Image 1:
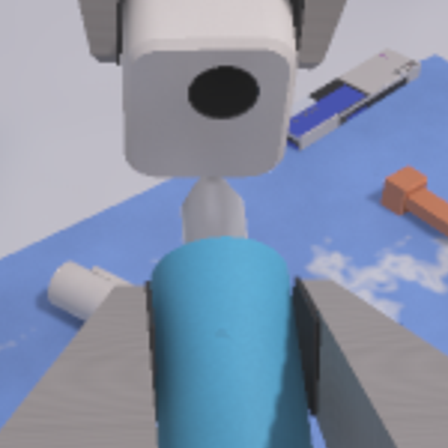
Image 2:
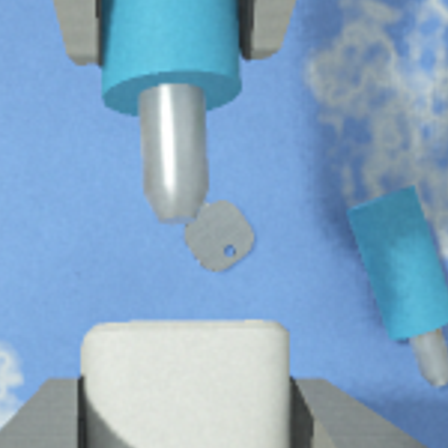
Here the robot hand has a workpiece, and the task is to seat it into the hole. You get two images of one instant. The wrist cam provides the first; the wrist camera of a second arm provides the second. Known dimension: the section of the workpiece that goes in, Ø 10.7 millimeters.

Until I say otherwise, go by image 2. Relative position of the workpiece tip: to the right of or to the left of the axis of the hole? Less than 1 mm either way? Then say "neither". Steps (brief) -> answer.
Tip at (177, 220), hole at (166, 328)
Gap along the axis ≈ 17.8 mm
Pushed straight in, it lands at (179, 332)
Its miss has a component of 13.5 px to the right
Scale that way ≈ 6.37 px/mm
Offset = 13.5 / 6.37 = 2.1 mm
So: Right

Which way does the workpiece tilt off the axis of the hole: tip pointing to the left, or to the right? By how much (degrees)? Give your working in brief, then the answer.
Tip at (177, 220)
30 mm back along its center line: (168, 34)
If it were straight, that would be at (174, 34)
The difference has a component of 5.8 px to the left
At about 6.26 px/mm, that's 5.8 / 6.26 = 0.9 mm
Its rear end leans asin(0.9 / 30) = 2° that way, so its tip points to the right
So: 2° right

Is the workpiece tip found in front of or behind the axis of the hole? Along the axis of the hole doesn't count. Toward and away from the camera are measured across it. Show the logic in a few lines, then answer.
Image 2: tip at (177, 220), hole at (166, 328)
Image 1: tip at (210, 187), hole at (223, 93)
Let g be the gap along the axis, d the offset away from image 2's camera, and s the offset to the right in image 2
s ≈ 2.1 mm
In image 2 it looks 17.2 mm out along the axis: 0.99 g - 0.11 d = 17.2
In image 1 it looks 15.6 mm out along the axis: 0.68 g + 0.71 d - 0.16 s = 15.6
Solving: g = 18.0 mm, d = 5.2 mm
So: Behind
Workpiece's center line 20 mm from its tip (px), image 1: (219, 279)
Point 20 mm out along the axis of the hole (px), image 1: (228, 176)
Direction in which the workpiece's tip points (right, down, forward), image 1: [-0.02, -0.82, 0.58]
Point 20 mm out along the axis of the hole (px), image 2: (163, 200)
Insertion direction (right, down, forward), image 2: [0.02, 1.00, -0.01]
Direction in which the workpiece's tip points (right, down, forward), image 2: [0.05, 1.00, -0.01]
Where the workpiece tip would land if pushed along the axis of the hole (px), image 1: (206, 114)

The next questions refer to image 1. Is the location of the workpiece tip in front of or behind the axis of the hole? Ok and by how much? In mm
4.7 mm behind

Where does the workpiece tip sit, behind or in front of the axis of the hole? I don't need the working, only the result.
Behind
